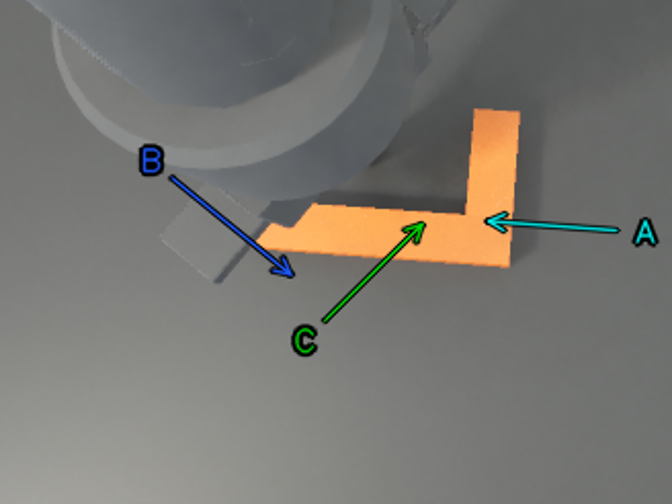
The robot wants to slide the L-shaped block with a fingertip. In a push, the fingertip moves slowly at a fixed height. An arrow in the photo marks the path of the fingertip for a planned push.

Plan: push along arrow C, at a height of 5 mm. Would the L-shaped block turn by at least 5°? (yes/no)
no
